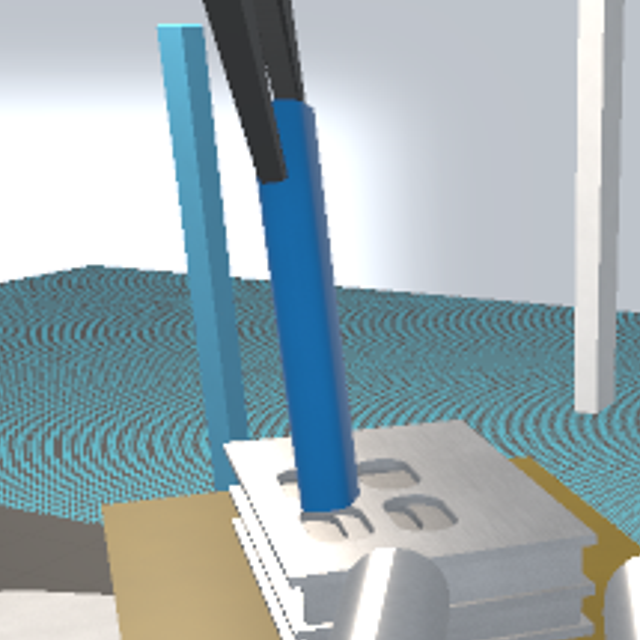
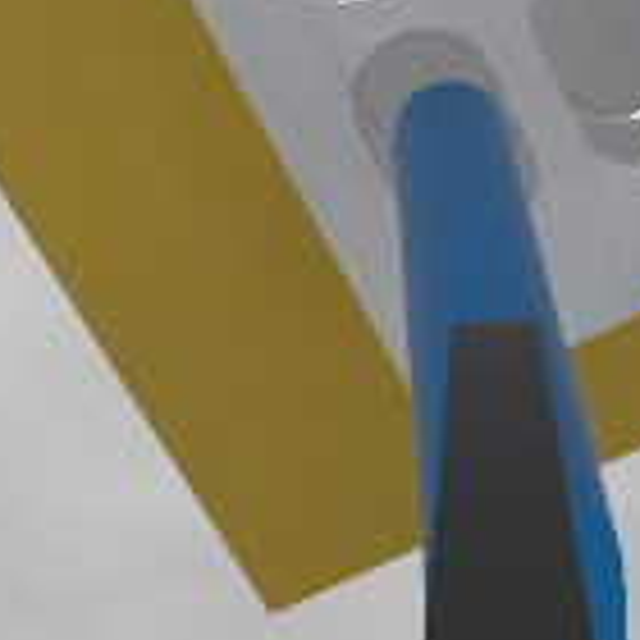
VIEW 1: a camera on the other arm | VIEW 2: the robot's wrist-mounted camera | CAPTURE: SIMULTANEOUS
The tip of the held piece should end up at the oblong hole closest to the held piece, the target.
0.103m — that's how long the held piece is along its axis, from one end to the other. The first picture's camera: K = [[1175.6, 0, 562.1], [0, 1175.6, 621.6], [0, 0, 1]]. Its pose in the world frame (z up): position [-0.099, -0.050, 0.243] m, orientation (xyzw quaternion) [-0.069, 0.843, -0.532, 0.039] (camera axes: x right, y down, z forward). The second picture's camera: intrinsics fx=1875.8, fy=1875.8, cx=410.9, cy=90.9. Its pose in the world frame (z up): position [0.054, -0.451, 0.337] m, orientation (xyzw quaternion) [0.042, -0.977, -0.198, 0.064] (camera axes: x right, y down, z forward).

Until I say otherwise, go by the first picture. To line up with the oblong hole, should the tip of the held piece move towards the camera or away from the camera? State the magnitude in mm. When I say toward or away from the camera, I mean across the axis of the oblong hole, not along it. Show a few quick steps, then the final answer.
The first picture: tip at (331, 501), oblong hole at (336, 523)
The second picture: tip at (454, 189), oblong hole at (447, 143)
Let g be the gap along the axis, d the offset away from the first picture's camera, and s the offset to the right in the first picture
s ≈ -0.9 mm
In the first picture it looks 6.2 mm out along the axis: 0.94 g + 0.35 d = 6.2
In the second picture it looks 5.7 mm out along the axis: 0.44 g - 0.9 d + 0.02 s = 5.7
Solving: g = 7.6 mm, d = -2.6 mm
=> away, 2.6 mm
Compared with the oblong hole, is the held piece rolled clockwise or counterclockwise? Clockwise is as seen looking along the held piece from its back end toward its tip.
clockwise
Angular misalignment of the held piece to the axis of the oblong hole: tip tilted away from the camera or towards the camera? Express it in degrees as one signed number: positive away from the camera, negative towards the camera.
-8
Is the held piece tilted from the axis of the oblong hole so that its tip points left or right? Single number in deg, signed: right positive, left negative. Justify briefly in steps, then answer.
Tip at (331, 501)
50 mm back along its center line: (308, 320)
If it were straight, that would be at (316, 323)
The difference has a component of 8.2 px left
At about 3.8 px/mm, that's 8.2 / 3.8 = 2.2 mm
Its back end leans asin(2.2 / 50) = 3° that way, so its tip points right
=> 3
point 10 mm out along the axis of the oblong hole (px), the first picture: (333, 490)
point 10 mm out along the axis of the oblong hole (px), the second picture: (458, 177)
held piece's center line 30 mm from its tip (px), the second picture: (468, 279)
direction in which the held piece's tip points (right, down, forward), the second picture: [-0.03, -0.28, 0.96]
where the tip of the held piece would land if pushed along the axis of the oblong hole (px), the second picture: (446, 163)
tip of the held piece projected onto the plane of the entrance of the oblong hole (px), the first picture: (333, 526)
